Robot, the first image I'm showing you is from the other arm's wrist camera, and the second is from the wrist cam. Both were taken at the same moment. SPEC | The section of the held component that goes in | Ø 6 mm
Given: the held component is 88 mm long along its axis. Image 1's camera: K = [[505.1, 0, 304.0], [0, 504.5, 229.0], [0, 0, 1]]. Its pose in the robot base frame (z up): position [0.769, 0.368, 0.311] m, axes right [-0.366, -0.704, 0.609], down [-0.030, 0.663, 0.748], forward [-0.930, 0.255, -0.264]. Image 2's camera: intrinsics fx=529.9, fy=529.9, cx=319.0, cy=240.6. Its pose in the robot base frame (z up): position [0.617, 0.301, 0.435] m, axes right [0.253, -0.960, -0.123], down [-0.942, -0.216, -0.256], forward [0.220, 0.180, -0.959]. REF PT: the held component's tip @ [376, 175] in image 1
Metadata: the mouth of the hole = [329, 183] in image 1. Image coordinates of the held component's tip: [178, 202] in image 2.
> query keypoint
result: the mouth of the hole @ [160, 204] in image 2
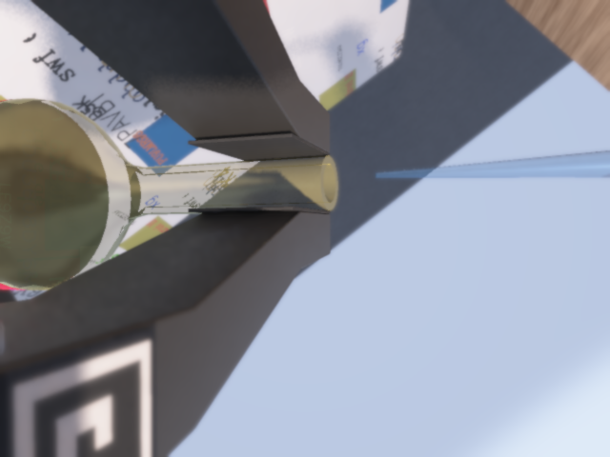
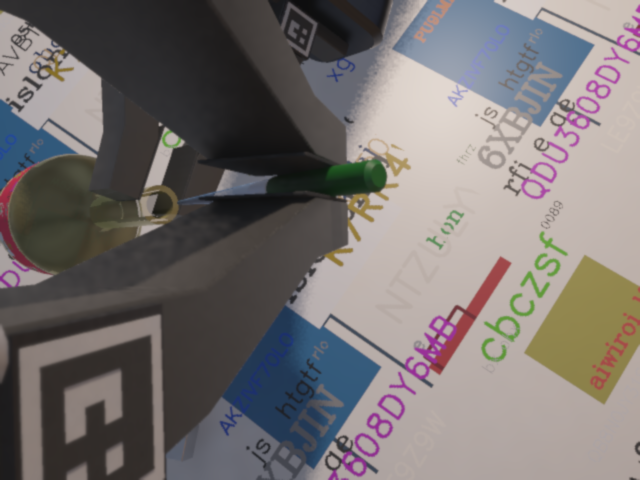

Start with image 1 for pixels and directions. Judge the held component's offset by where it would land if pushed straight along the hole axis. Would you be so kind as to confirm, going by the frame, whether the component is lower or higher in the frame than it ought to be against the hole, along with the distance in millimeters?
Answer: Higher, 1.3 mm
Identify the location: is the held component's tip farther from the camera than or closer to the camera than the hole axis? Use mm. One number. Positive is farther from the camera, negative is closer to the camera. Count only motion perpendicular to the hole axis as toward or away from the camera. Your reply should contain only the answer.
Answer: -0.3
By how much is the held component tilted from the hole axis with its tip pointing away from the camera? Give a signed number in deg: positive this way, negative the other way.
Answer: -0.1
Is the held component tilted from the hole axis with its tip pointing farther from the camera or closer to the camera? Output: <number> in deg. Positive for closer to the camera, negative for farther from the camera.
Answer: +0.1
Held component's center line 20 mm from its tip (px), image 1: [466, 171]
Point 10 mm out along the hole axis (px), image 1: [370, 181]
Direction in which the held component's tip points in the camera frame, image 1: [-0.93, 0.01, 0.36]
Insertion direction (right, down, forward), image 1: [-0.93, 0.01, 0.37]
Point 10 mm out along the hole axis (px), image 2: [172, 203]
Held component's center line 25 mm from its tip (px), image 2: [217, 197]
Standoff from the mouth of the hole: 11.4 mm
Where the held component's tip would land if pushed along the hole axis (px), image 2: [163, 204]
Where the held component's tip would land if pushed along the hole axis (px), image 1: [329, 177]
